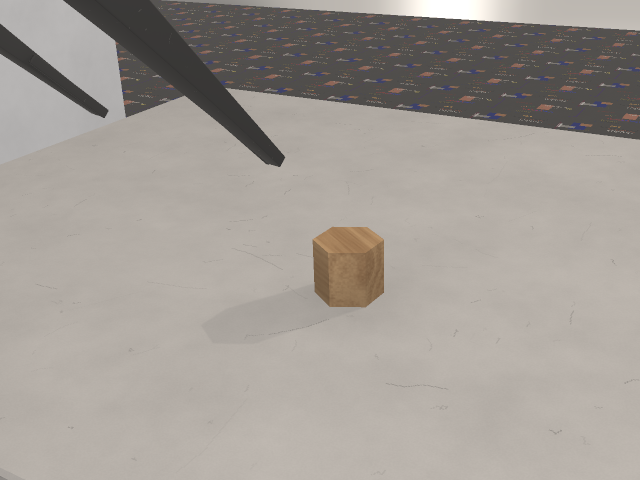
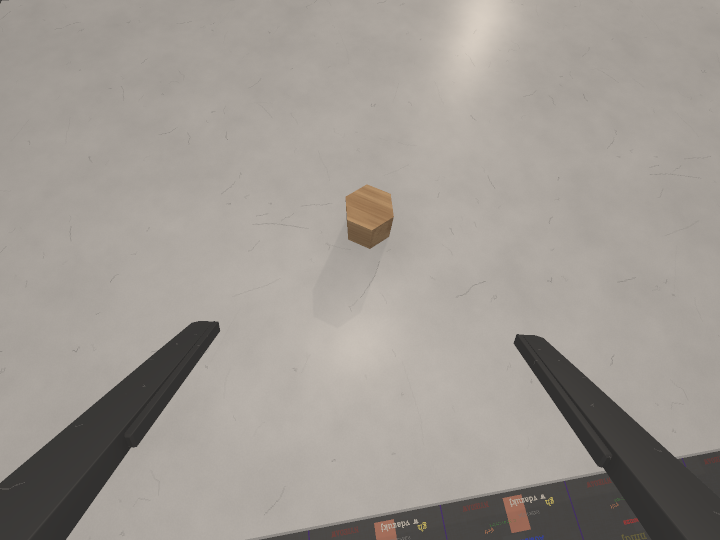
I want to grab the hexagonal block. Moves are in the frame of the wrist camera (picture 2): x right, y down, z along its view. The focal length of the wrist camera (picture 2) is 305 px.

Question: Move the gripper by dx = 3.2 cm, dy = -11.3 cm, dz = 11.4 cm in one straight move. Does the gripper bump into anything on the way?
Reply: No.

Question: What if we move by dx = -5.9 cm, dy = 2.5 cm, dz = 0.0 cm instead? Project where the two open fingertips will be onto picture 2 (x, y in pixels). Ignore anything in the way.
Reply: (51, 396) and (345, 409)

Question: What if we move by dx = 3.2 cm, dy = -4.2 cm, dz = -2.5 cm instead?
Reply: (295, 185) and (678, 202)

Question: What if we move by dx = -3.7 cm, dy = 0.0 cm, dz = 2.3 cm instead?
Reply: (156, 315) and (399, 326)

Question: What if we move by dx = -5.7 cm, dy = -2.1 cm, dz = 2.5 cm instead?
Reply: (114, 265) and (353, 276)

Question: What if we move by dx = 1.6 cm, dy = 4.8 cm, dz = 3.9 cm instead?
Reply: (289, 412) and (505, 421)

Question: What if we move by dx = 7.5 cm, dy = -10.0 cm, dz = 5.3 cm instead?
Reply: (410, 115) and (606, 123)

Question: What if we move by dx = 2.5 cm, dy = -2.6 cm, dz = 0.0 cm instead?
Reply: (292, 250) and (587, 262)

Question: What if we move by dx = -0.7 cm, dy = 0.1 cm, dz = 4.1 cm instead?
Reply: (245, 312) and (458, 321)
